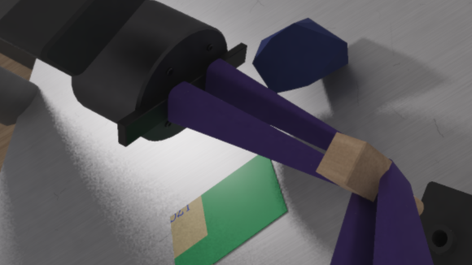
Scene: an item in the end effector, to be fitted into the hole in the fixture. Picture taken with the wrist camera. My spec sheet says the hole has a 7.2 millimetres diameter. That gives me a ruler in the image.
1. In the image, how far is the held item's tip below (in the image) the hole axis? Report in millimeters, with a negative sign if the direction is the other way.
-2

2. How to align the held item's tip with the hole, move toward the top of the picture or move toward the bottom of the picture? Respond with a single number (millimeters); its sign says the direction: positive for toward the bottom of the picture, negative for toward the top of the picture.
2

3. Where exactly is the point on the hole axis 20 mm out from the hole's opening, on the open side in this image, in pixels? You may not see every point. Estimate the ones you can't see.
[425, 226]

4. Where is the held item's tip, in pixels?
[415, 208]

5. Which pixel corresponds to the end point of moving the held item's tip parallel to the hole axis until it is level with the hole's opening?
[444, 233]

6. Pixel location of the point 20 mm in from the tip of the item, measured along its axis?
[388, 189]

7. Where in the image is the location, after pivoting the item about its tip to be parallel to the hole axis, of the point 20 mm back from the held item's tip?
[396, 191]

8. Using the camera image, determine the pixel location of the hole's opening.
[439, 238]

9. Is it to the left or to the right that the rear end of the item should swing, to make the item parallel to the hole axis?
right

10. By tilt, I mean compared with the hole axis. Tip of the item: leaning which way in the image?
Right

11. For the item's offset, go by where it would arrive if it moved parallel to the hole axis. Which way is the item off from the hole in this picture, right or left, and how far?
Right, 2 mm
